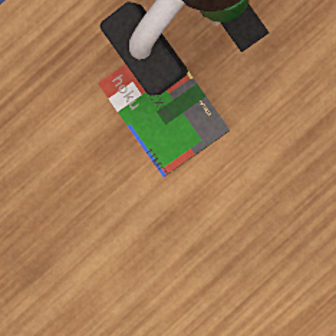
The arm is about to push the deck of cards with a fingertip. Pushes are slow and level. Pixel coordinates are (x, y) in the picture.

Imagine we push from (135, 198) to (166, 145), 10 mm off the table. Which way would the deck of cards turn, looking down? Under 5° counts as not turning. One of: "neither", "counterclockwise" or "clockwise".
counterclockwise

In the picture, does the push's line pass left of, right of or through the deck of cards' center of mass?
Right of it

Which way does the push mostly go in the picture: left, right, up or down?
up
